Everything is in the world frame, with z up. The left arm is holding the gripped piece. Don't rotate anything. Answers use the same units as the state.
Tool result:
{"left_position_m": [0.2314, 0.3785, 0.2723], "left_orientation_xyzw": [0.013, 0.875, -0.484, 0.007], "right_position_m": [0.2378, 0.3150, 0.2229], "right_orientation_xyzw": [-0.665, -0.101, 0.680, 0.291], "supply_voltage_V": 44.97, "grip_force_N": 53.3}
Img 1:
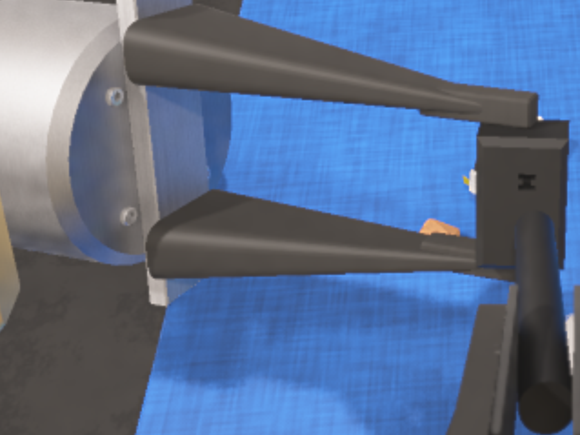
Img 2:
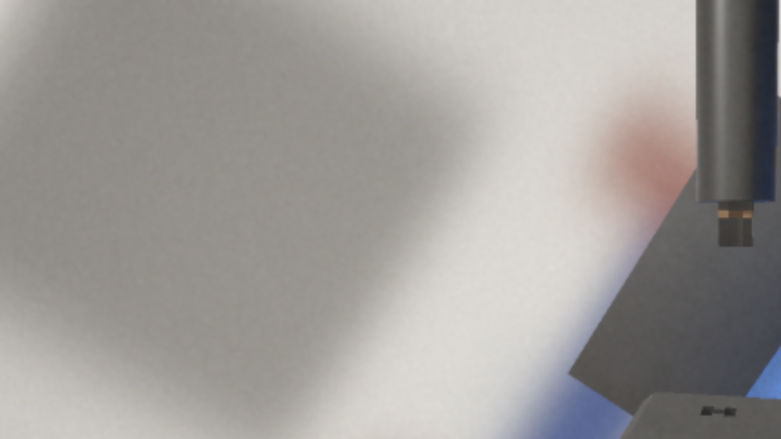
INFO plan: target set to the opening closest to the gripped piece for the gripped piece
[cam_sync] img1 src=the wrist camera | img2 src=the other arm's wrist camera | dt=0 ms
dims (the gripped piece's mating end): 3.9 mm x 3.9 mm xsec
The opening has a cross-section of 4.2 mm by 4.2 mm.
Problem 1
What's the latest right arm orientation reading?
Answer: [-0.665, -0.101, 0.680, 0.291]
